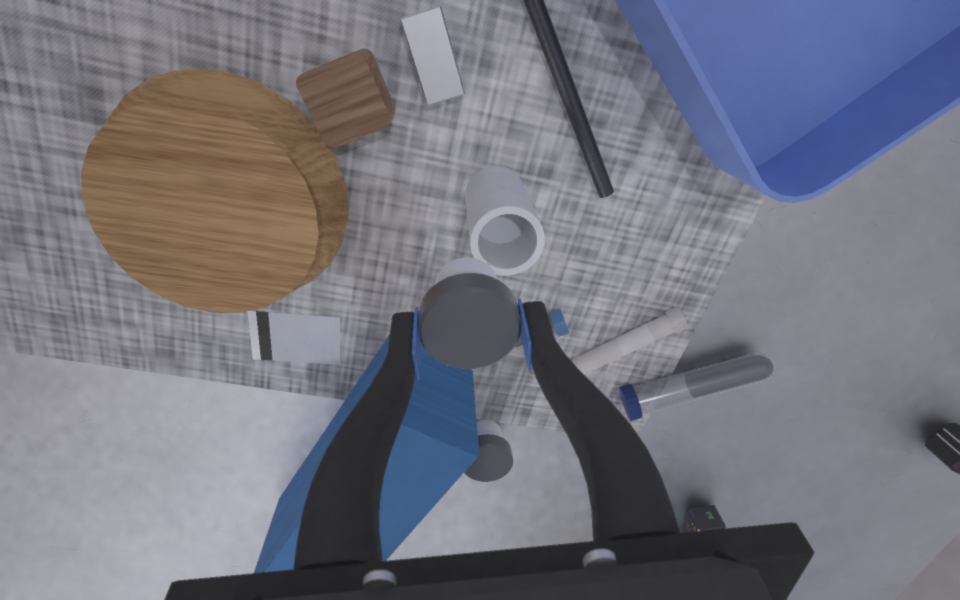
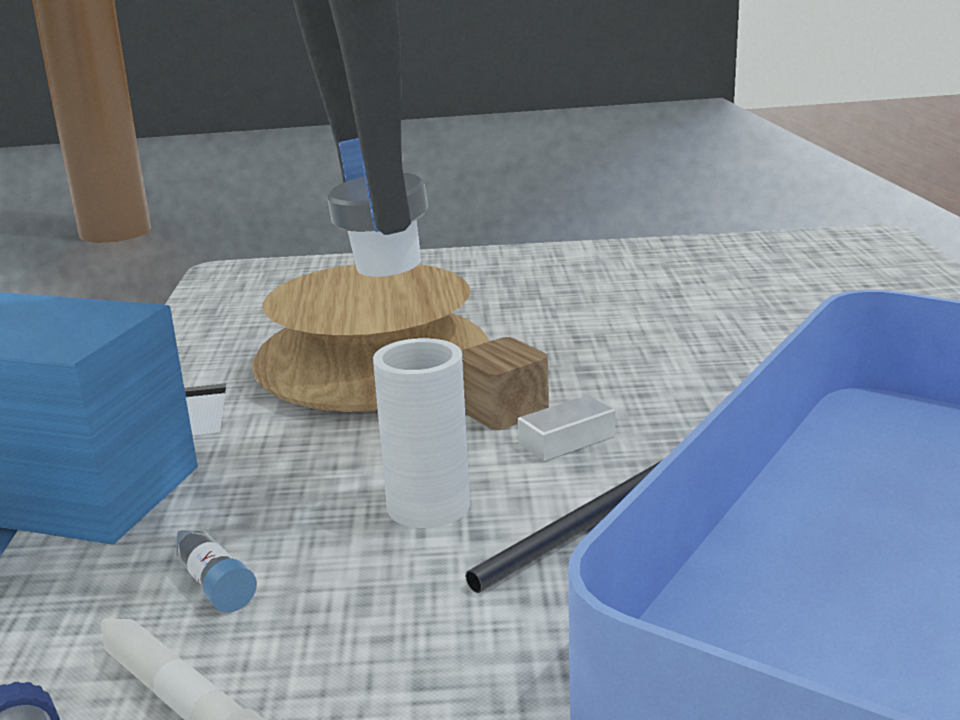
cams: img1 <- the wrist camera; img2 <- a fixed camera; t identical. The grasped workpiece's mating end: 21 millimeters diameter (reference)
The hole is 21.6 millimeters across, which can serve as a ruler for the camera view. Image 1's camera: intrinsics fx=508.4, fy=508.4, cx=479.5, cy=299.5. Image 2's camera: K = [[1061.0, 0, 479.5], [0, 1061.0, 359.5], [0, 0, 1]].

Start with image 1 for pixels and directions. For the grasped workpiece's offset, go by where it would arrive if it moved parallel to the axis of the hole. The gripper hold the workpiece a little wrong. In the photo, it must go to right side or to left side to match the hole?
Right side
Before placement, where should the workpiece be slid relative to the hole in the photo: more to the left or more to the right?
It should be slid more to the right.
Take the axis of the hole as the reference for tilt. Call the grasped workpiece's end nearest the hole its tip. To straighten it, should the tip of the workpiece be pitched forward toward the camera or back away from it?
The tip should be pitched back away from the camera.
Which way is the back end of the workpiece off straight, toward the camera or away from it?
Away from the camera, by 5.1°.
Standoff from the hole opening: 25 mm
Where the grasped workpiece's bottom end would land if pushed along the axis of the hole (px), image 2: (395, 338)
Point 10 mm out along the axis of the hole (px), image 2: (415, 325)
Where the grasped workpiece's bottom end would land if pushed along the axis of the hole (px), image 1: (463, 252)
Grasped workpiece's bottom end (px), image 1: (466, 284)
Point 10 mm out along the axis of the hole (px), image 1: (510, 253)
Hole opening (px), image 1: (507, 242)
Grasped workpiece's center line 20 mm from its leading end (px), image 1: (469, 322)
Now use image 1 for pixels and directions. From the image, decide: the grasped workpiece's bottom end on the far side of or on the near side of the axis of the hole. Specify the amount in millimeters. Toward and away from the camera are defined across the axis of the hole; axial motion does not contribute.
Far side, 1 mm
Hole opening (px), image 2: (417, 355)
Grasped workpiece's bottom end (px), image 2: (389, 264)
